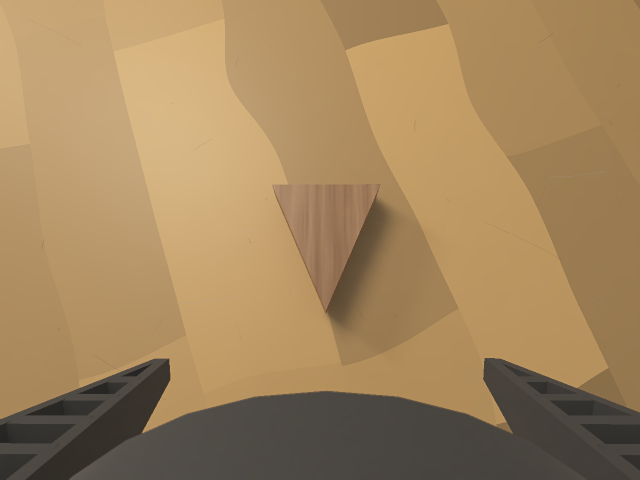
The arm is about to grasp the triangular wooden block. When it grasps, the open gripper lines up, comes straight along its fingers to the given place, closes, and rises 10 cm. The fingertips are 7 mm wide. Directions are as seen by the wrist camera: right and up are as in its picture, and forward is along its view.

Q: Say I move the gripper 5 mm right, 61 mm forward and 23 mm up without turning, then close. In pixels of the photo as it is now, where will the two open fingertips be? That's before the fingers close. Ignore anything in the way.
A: [225, 279] and [445, 278]

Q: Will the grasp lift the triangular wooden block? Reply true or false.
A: true

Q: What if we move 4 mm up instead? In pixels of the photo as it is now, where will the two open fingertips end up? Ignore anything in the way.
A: [170, 355] and [483, 355]

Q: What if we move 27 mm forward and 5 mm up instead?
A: [195, 335] and [458, 334]
